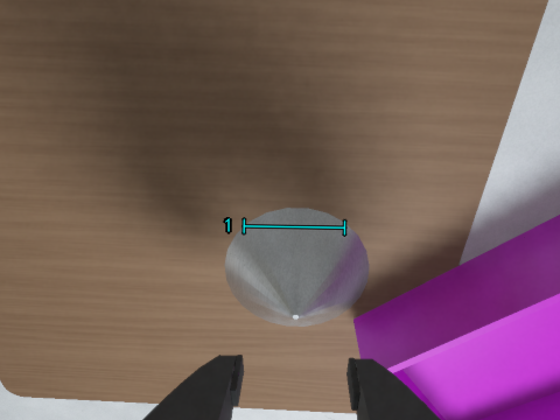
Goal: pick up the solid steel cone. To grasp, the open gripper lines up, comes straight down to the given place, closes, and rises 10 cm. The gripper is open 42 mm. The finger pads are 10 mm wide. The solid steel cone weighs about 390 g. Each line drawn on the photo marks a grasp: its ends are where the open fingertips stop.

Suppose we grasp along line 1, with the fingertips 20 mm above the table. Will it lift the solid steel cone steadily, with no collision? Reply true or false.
false
